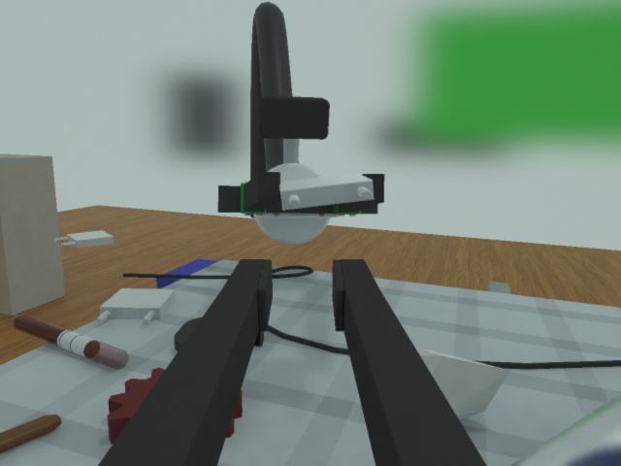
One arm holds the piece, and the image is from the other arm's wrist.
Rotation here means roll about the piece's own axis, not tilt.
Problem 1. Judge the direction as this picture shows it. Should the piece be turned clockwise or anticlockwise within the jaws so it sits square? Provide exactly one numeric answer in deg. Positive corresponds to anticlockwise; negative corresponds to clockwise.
-8
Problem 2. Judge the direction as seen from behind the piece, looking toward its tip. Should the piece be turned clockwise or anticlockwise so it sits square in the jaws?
Anticlockwise
